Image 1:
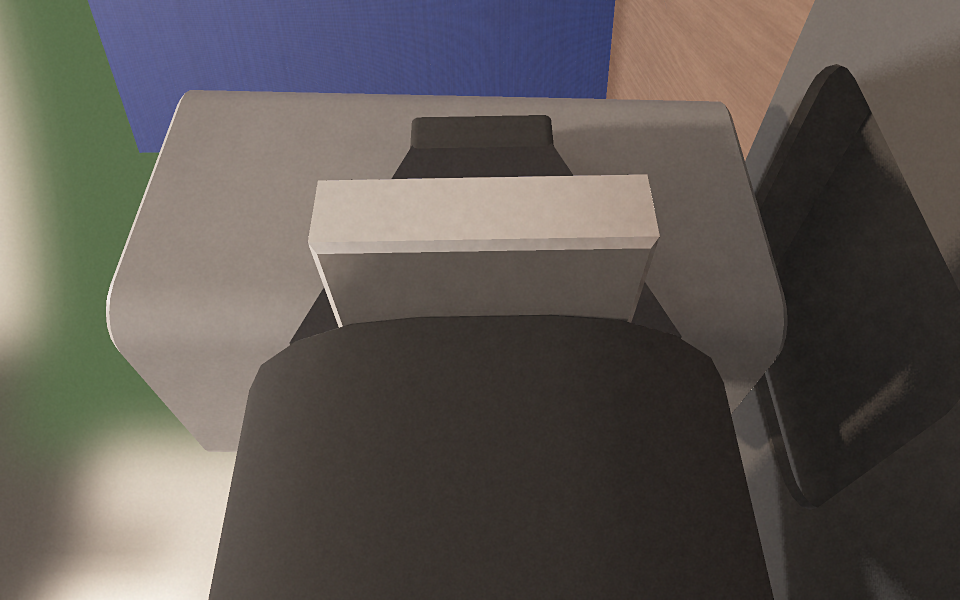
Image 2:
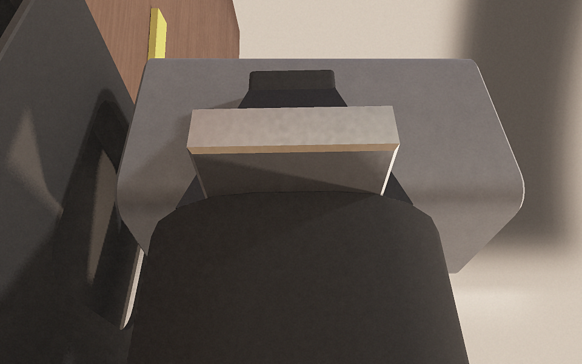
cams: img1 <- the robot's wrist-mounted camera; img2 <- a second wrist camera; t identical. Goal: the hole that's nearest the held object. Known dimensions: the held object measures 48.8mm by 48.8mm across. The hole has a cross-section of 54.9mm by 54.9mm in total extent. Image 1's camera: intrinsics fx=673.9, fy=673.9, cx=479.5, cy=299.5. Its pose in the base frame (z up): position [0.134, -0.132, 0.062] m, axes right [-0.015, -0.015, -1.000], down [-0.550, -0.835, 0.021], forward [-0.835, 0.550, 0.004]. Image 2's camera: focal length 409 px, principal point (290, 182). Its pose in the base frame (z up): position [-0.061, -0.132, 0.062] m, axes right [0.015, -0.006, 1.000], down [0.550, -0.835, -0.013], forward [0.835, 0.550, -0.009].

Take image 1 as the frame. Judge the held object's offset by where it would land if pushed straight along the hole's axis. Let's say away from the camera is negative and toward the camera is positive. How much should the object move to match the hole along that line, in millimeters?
+13.7 mm
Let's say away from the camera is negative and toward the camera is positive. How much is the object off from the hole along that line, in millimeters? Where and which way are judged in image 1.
-13.7 mm
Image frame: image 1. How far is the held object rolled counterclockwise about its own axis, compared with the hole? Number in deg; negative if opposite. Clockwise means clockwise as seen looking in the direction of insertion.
0
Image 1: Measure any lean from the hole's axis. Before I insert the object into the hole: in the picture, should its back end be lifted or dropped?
Dropped
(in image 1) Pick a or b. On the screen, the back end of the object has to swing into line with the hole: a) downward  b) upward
a
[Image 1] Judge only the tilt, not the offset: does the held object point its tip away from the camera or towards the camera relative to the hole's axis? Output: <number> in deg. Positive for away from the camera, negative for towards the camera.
1
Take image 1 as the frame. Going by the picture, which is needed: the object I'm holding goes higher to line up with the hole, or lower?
lower
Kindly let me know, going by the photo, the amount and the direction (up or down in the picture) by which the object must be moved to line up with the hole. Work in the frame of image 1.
Down, 2.1 mm
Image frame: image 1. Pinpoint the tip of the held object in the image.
(707, 287)
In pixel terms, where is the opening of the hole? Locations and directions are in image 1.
(812, 297)
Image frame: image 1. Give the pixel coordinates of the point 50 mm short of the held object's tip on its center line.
(424, 282)
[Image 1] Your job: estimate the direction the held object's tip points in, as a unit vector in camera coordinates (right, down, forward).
[1.00, 0.02, 0.02]
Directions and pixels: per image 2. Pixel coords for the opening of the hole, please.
(120, 219)
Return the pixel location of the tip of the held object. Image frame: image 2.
(156, 173)
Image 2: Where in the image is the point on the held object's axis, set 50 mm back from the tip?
(329, 171)
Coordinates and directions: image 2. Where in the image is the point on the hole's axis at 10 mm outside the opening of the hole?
(154, 219)
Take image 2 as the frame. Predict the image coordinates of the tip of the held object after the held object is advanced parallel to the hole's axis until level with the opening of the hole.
(114, 173)
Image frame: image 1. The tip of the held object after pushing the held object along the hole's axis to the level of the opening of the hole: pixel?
(774, 286)
